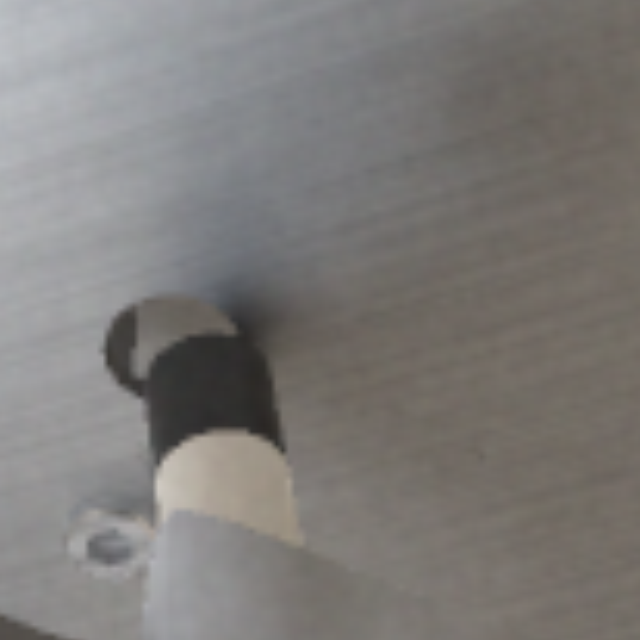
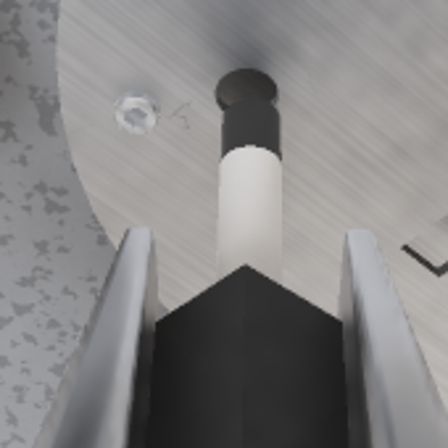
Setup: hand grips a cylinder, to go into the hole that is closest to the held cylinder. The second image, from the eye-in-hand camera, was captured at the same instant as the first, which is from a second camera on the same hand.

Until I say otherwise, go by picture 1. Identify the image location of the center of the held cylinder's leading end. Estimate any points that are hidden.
(206, 373)

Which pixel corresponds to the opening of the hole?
(172, 351)

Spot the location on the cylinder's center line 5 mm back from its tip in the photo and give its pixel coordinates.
(217, 446)

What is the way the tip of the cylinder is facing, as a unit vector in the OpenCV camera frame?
[-0.12, -0.67, 0.73]

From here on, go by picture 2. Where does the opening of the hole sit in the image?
(246, 94)

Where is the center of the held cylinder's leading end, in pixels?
(251, 115)

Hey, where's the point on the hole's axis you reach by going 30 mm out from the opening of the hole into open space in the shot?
(243, 312)

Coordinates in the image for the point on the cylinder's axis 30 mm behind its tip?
(247, 370)

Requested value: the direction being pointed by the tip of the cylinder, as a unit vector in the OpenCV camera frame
[0.00, -0.72, 0.69]

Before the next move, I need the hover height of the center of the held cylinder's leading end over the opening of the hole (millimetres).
1.4 mm

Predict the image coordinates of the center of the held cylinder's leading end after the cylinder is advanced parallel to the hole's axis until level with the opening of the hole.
(251, 106)

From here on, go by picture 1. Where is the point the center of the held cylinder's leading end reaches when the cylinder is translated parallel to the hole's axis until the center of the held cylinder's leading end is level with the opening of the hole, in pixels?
(207, 354)

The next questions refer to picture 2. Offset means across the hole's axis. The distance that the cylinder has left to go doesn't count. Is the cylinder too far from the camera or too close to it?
Too far from the camera, by 1.5 mm.

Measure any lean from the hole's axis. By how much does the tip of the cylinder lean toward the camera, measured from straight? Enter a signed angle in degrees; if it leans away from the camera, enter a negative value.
8°

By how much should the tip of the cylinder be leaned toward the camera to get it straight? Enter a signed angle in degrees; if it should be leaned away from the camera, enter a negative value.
-8°

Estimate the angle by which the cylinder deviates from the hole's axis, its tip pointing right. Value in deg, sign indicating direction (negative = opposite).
0
